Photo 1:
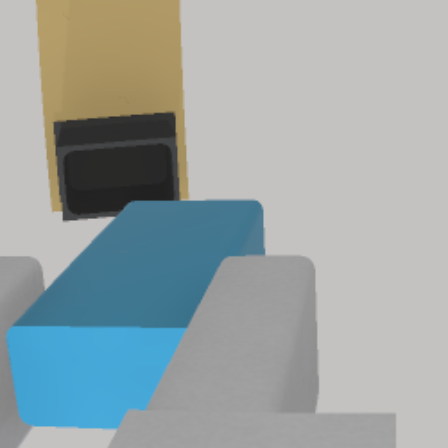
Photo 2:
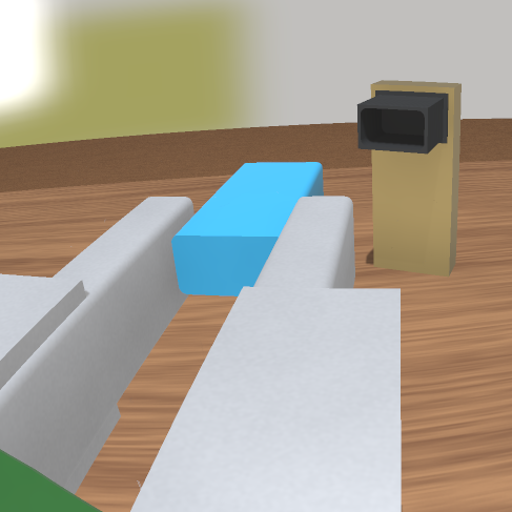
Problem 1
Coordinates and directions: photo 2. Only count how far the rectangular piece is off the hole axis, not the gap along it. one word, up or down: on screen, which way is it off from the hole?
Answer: down

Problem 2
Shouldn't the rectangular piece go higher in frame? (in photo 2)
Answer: Yes

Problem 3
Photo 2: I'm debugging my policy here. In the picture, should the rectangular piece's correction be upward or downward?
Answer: Upward

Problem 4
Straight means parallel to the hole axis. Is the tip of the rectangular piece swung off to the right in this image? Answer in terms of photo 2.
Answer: No.

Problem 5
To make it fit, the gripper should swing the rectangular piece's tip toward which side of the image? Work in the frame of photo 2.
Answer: Right

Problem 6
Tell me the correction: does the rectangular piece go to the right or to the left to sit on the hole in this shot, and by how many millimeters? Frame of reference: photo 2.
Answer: To the right, 13.0 millimeters

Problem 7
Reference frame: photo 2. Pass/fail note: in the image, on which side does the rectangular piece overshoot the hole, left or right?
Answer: Left
